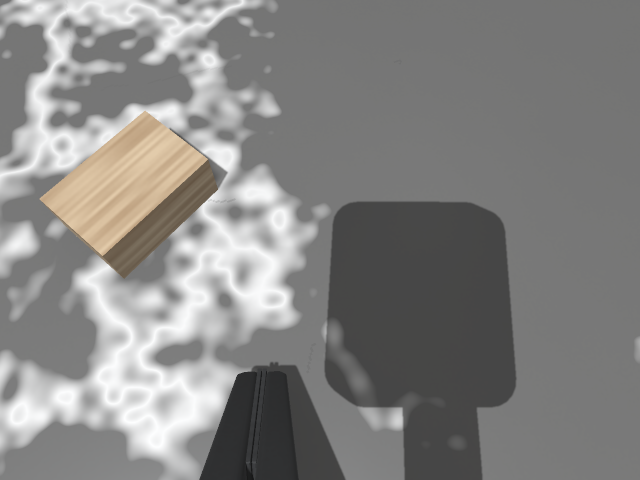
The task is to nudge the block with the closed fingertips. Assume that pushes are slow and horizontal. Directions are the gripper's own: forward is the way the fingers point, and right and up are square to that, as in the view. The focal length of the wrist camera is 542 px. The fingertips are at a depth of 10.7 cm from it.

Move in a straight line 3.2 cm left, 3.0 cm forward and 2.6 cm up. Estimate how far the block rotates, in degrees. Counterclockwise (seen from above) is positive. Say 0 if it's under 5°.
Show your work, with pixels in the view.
The push goes from (263, 384) to (125, 209).
In the view, it goes mostly up.
The center of mass is at (134, 193).
The push's line passes left of the center of mass.
Pushing up, left of the center of mass, turns it clockwise.
Answer: -30

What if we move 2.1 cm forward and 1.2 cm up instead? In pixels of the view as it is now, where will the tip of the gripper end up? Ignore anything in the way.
(267, 280)
